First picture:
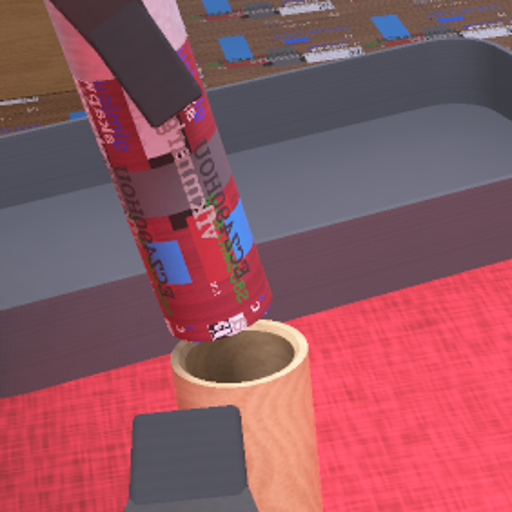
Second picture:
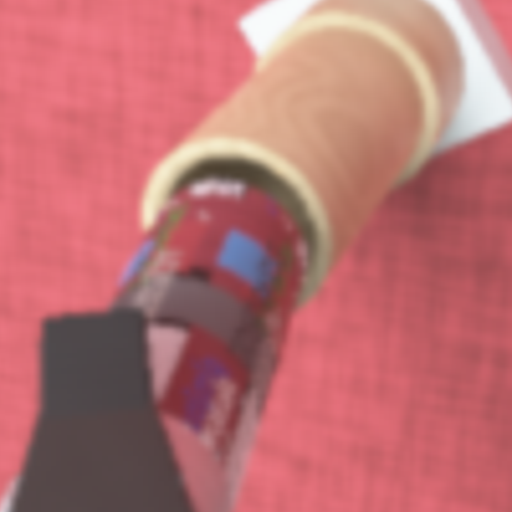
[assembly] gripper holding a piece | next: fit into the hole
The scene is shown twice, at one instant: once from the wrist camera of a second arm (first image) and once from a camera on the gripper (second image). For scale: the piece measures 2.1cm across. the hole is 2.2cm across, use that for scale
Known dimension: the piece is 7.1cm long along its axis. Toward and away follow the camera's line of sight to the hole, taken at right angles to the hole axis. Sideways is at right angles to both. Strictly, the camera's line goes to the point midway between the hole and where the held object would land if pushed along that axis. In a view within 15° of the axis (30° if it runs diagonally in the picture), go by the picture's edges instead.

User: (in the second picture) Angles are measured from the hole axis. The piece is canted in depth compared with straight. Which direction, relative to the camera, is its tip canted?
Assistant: Away from the camera
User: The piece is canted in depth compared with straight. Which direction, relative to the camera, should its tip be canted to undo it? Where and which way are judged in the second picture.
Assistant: Toward the camera
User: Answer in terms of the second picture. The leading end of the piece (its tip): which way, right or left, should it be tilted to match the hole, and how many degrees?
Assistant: Right, 8°
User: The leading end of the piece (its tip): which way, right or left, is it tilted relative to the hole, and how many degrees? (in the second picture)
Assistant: Left, 8°
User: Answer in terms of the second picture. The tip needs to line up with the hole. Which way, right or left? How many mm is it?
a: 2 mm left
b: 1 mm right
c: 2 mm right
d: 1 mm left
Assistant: d
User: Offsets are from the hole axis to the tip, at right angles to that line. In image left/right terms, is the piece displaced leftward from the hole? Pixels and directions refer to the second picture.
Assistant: No
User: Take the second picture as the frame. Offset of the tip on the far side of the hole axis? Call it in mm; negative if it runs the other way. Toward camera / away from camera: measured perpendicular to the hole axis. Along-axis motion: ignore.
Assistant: -4
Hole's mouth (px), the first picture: [239, 352]
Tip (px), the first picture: [220, 312]
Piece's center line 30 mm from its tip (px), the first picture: [171, 175]
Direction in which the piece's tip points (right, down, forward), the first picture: [0.26, 0.77, 0.58]
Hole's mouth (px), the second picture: [235, 233]
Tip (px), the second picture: [226, 254]
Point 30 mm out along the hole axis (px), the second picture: [146, 337]
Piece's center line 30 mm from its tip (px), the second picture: [178, 371]
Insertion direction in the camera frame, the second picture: [0.37, -0.43, 0.82]
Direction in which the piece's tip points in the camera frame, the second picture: [0.19, -0.44, 0.88]
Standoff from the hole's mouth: 11 mm
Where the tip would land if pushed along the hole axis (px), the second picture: [255, 220]
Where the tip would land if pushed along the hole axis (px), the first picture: [226, 360]
